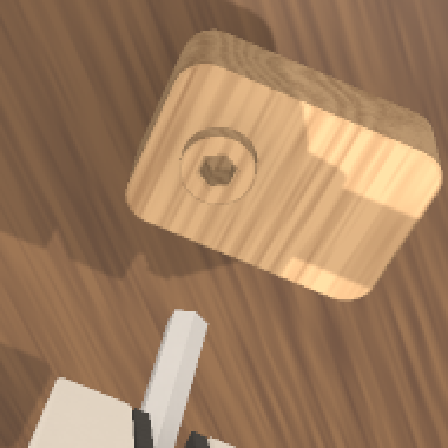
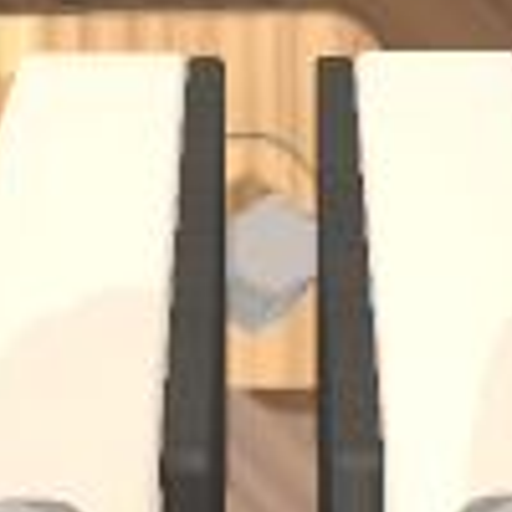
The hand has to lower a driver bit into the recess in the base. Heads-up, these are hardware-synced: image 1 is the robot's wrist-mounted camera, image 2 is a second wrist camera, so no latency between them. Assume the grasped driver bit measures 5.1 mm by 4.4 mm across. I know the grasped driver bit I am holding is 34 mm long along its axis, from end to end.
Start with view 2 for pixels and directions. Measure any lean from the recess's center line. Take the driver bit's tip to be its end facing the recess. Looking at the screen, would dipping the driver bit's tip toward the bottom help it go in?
No

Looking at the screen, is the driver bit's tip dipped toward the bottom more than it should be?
Yes

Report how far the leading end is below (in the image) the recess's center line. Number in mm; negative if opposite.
0.2

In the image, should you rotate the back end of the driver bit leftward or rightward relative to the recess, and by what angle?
Leftward, 2°

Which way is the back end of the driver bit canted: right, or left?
It's canted right.
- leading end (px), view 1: (188, 321)
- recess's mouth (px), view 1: (217, 172)
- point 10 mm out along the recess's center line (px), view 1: (212, 204)
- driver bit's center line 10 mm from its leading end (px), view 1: (170, 382)
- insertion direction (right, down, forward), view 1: [0.18, -0.55, 0.81]
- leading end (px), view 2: (253, 293)
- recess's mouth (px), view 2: (246, 213)
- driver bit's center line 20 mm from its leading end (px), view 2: (264, 268)
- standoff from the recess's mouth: 40.0 mm
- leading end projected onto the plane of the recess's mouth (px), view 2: (257, 215)
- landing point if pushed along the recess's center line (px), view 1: (212, 169)
